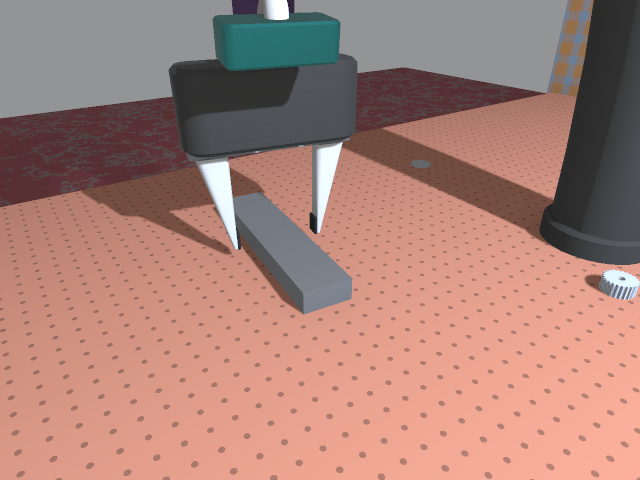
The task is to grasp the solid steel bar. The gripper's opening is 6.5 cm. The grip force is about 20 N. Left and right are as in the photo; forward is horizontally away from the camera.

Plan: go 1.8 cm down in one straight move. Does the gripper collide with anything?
Yes.
